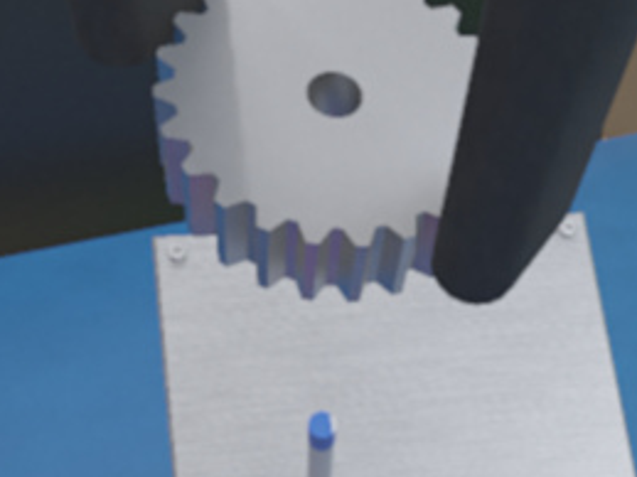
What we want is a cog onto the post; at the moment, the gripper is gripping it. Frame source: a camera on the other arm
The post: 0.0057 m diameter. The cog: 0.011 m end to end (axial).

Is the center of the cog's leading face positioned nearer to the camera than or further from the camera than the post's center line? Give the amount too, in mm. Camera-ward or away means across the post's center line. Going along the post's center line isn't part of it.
nearer, 1 mm
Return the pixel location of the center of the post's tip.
(322, 424)
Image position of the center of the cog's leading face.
(327, 161)
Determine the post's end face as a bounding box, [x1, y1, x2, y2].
[308, 411, 336, 437]
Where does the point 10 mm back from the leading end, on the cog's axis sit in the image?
(334, 100)
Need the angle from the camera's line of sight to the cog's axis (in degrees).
41°
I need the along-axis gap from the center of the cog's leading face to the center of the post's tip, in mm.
77 mm
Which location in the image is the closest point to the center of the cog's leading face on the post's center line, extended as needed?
(338, 155)
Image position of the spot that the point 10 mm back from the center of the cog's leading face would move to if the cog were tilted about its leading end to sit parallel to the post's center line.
(330, 102)
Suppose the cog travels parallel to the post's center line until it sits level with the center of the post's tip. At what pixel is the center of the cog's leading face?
(315, 428)
